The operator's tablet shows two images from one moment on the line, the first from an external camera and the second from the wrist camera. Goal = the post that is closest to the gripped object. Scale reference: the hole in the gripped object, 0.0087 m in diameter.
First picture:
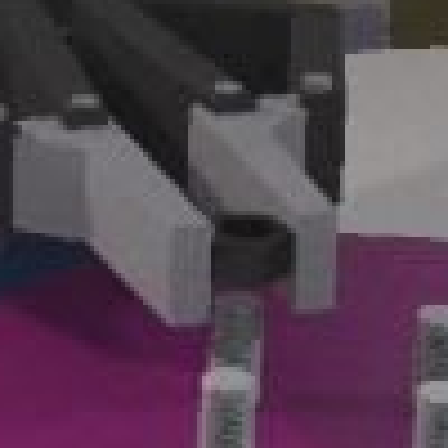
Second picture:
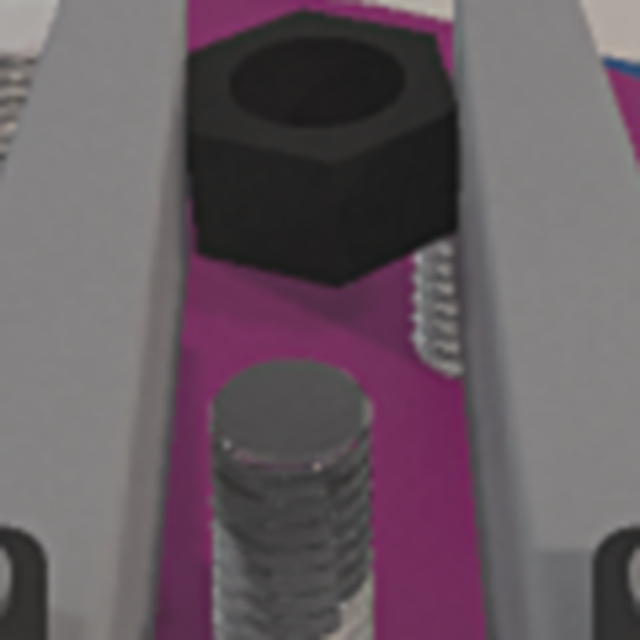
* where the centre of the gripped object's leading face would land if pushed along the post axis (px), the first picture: [240, 316]
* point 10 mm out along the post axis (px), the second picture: [286, 220]
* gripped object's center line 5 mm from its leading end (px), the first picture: [244, 239]
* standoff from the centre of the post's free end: 7.2 mm

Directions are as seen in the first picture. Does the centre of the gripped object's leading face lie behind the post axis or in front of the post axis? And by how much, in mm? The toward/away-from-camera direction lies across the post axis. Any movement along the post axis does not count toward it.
in front, 5.8 mm

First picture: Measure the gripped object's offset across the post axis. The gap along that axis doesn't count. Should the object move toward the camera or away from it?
away
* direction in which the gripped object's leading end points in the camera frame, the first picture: [-0.04, 0.90, 0.43]
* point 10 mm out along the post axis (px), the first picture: [241, 239]
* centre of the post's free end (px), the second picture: [289, 406]
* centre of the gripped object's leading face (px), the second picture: [321, 204]
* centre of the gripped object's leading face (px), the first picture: [242, 271]
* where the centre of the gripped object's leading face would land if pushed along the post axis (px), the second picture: [323, 333]

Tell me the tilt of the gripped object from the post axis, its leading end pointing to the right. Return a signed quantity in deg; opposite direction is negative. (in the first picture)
-1
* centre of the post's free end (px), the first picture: [237, 301]
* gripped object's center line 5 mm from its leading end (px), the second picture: [318, 113]
